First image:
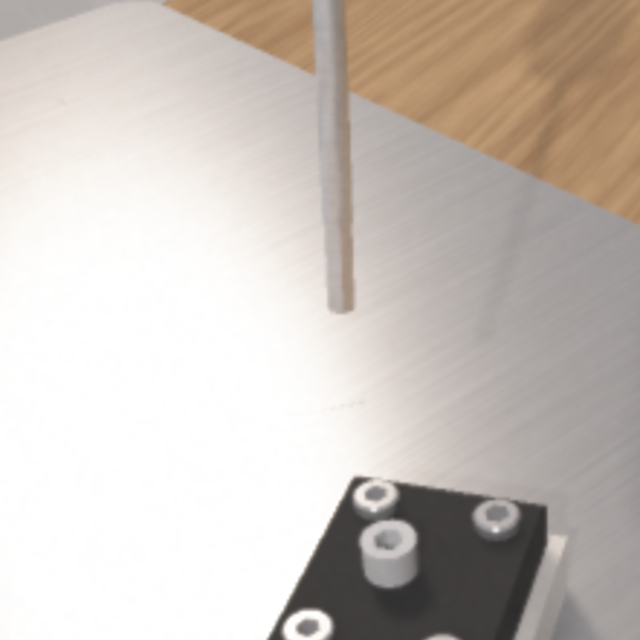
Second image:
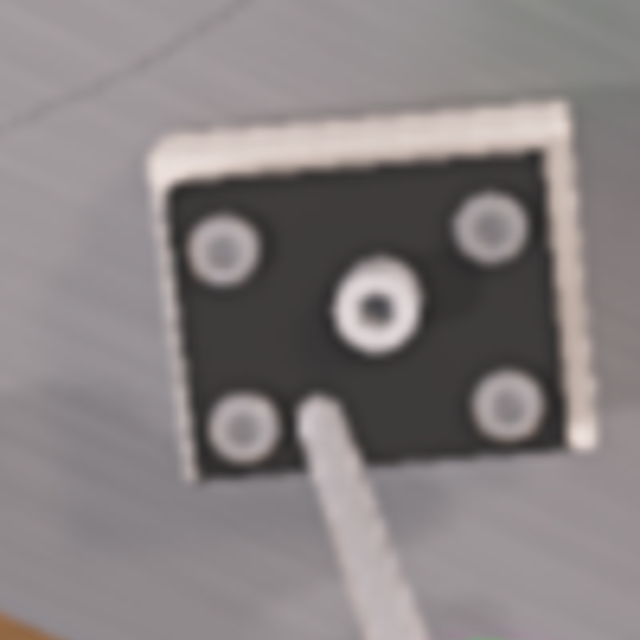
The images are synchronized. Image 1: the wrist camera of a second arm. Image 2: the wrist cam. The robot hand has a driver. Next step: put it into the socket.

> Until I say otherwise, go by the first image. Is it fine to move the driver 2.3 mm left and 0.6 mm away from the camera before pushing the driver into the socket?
No. That move goes the wrong way. Tilt the driver's tail end 4 deg left and 11 deg towards the camera, pivoting on its tip. Shift the driver 2.3 mm right and 0.6 mm away from the camera. Then slide it straight in.
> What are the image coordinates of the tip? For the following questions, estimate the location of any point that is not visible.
(341, 309)
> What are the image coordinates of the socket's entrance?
(388, 539)
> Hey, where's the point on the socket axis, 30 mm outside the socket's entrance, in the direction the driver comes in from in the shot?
(366, 346)
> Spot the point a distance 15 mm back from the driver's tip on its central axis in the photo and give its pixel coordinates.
(336, 178)
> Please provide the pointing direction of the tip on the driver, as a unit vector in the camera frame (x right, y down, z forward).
[-0.01, 0.90, 0.43]
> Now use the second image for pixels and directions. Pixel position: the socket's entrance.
(376, 311)
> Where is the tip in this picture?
(318, 416)
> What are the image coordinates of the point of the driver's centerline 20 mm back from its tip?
(347, 500)
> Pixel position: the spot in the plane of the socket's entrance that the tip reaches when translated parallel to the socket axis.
(358, 293)
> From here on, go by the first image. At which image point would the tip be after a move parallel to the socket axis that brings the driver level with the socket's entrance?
(371, 544)
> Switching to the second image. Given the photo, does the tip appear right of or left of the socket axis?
Left
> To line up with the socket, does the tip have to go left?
No
